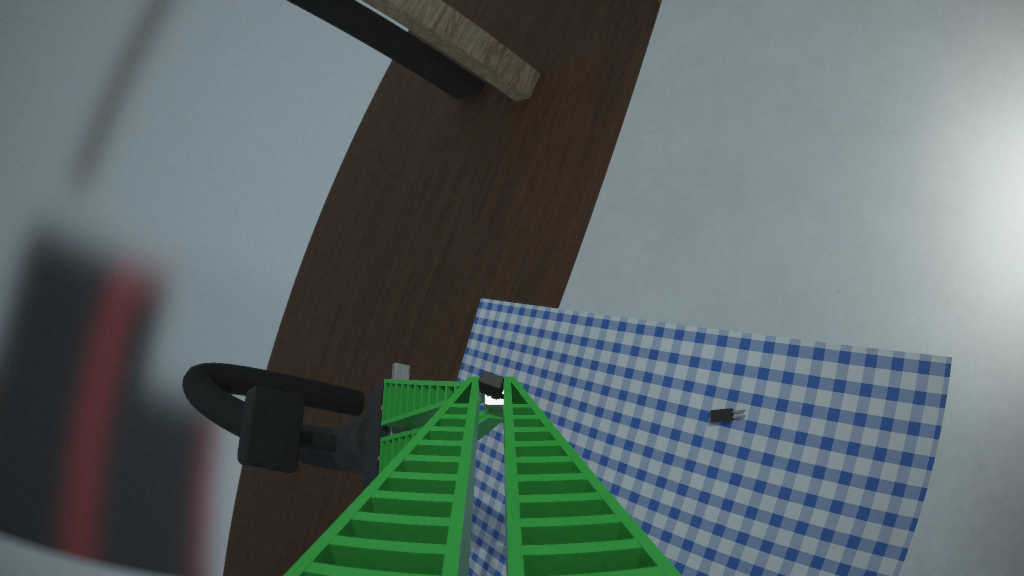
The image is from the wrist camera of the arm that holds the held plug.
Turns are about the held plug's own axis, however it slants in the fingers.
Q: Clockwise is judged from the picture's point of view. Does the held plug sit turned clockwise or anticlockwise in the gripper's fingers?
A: clockwise
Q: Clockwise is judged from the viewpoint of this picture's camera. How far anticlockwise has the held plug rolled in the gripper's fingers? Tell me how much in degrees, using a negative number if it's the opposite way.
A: -20.3
